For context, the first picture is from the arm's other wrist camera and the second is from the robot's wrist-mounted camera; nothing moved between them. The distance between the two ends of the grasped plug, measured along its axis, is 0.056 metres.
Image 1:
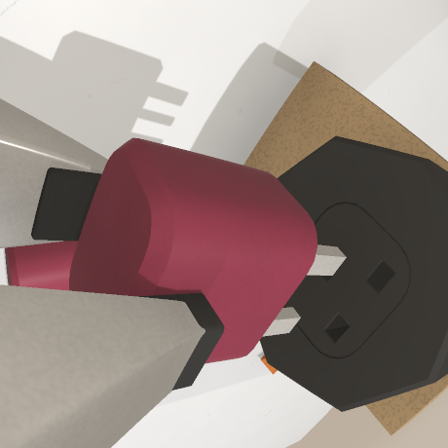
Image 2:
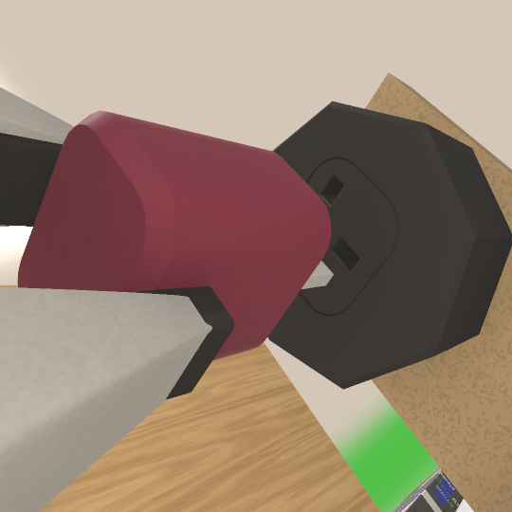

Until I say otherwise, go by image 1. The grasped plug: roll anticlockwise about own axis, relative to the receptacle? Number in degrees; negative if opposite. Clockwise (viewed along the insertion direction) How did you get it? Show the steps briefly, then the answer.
Across its tip, its midline runs from (269, 303) to (321, 228)
Matched to the receptacle, that would run from (268, 303) to (322, 229)
So it's rolled about 1° anticlockwise
Answer: 1
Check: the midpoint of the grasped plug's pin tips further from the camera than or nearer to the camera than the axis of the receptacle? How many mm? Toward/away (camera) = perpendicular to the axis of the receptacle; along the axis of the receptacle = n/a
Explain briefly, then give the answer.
Image 1: tip at (293, 267), receptacle at (338, 281)
Image 2: tip at (304, 250), receptacle at (330, 237)
Let g be the gap along the axis, d the offset away from image 1's camera, and s the offset downward in image 1
s ≈ -3.9 mm
In image 1 it looks 12.2 mm out along the axis: 0.55 g + 0.83 d + 0.02 s = 12.2
In image 2 it looks 6.8 mm out along the axis: 0.63 g - 0.78 d + 0.05 s = 6.8
Solving: g = 16.2 mm, d = 4.1 mm
Answer: Further, 4.1 mm
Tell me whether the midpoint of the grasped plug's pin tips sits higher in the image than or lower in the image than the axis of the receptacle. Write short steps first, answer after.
Tip at (293, 267), receptacle at (338, 281)
Gap along the axis ≈ 16.2 mm
Pushed straight in, it lands at (327, 268)
Its miss has a component of 12.8 px toward the top of the picture
Scale that way ≈ 3.26 px/mm
Offset = 12.8 / 3.26 = 3.9 mm
Answer: Higher
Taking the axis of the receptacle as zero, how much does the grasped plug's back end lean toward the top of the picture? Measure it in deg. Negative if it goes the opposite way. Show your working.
Tip at (293, 267)
50 mm back along its center line: (129, 261)
If it were straight, that would be at (132, 265)
The difference has a component of 4.6 px toward the top of the picture
At about 5.15 px/mm, that's 4.6 / 5.15 = 0.9 mm
Its back end leans asin(0.9 / 50) = 1° that way, so its tip points toward the bottom of the picture
Answer: 1
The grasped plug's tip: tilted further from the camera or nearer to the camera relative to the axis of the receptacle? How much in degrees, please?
Nearer, 2°
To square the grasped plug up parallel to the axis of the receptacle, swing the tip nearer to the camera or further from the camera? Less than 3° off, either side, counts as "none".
none
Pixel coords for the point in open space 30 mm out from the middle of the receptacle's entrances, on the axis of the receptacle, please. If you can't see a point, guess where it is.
(271, 283)
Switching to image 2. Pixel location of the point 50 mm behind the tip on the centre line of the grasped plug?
(113, 257)
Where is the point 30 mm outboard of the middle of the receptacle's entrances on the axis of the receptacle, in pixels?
(254, 235)
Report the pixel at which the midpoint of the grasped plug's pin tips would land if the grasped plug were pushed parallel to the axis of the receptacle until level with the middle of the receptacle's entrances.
(341, 250)
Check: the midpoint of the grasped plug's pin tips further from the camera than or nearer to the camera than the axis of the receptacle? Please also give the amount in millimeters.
Nearer, 4.2 mm
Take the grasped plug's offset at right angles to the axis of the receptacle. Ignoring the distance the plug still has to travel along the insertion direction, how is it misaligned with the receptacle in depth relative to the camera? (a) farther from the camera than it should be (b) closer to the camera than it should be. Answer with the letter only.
b
